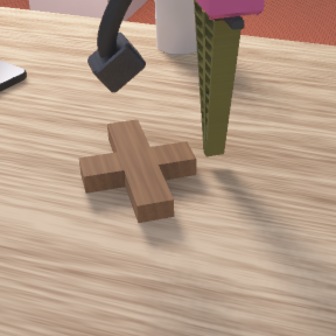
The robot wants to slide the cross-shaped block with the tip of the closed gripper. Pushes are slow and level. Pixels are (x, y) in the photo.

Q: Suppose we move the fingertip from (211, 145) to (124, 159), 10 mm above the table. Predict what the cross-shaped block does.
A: It slides, and turns counterclockwise by about 15° (seen from above).
